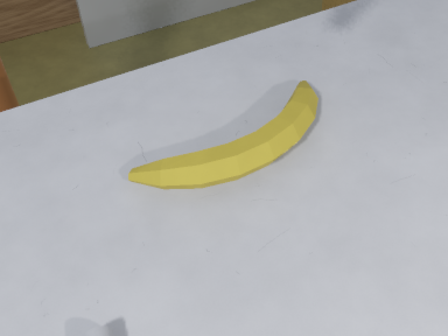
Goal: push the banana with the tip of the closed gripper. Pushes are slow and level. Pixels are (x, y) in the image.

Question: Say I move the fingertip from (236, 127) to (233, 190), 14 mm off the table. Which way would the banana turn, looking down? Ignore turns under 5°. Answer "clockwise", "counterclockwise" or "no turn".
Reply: counterclockwise
